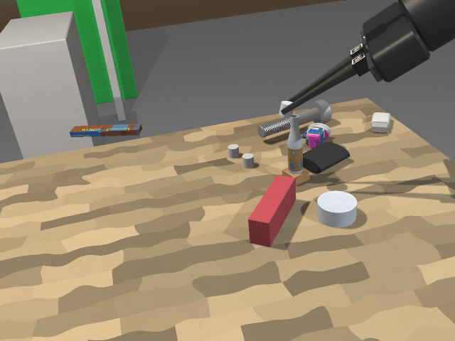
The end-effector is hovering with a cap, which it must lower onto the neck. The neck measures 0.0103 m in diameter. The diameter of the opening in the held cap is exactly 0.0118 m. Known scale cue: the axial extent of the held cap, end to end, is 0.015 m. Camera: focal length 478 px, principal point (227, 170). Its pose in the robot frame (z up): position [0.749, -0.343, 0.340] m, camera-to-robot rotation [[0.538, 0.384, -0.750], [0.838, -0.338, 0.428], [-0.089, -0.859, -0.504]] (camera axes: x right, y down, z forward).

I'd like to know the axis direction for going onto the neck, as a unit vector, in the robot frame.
[0.00, 0.00, -1.00]
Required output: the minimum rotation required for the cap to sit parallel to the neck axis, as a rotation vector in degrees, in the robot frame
[12, -4, 0]
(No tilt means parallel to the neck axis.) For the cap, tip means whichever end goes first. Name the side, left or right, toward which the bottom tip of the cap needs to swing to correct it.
right
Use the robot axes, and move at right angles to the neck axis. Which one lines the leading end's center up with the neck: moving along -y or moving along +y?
+y
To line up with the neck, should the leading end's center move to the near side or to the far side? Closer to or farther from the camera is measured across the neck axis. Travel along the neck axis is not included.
far side
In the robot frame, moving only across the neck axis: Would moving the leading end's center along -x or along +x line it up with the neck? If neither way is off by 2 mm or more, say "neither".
-x
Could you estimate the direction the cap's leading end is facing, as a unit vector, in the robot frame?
[-0.07, -0.22, -0.97]
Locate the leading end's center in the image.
(285, 115)
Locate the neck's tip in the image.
(294, 116)
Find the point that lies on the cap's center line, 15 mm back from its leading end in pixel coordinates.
(287, 103)
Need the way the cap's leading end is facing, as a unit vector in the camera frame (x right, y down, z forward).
[-0.13, 0.88, 0.45]
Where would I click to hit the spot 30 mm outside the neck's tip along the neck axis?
(294, 93)
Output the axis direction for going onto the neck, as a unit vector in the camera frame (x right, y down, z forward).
[0.09, 0.86, 0.50]
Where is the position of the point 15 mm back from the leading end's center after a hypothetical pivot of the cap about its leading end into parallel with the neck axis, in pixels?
(285, 103)
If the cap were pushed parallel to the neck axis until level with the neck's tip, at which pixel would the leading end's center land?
(285, 121)
